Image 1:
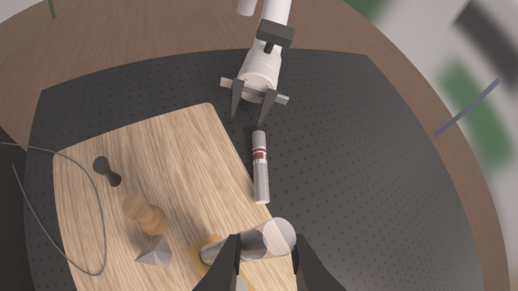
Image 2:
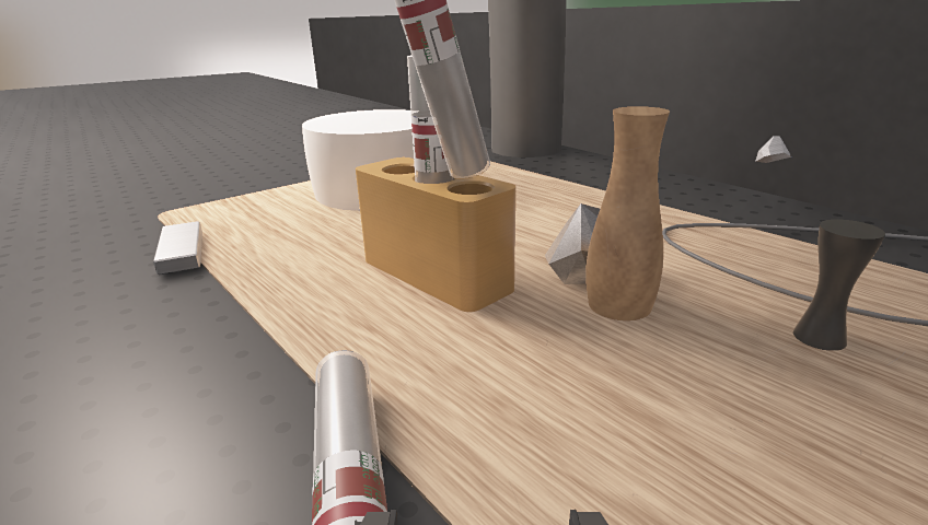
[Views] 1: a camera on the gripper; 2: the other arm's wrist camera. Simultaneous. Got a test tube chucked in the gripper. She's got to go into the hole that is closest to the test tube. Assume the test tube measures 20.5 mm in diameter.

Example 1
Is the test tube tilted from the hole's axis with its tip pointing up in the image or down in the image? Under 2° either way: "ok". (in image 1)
down
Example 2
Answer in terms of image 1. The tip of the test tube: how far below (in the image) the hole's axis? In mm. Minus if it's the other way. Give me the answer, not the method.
-1.0
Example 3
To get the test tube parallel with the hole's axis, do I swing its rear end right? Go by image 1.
no
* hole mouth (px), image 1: [210, 255]
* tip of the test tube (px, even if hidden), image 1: [210, 254]
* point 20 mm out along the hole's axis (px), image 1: [210, 255]
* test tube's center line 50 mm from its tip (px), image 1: [231, 249]
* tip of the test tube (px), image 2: [470, 170]
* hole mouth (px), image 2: [470, 187]
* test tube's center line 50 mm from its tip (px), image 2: [440, 68]
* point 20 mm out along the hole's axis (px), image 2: [469, 147]
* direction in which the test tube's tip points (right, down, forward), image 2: [0.27, 0.81, 0.53]
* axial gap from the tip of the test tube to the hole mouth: 9.1 mm
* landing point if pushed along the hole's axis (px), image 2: [471, 188]
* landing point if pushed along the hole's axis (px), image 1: [210, 254]
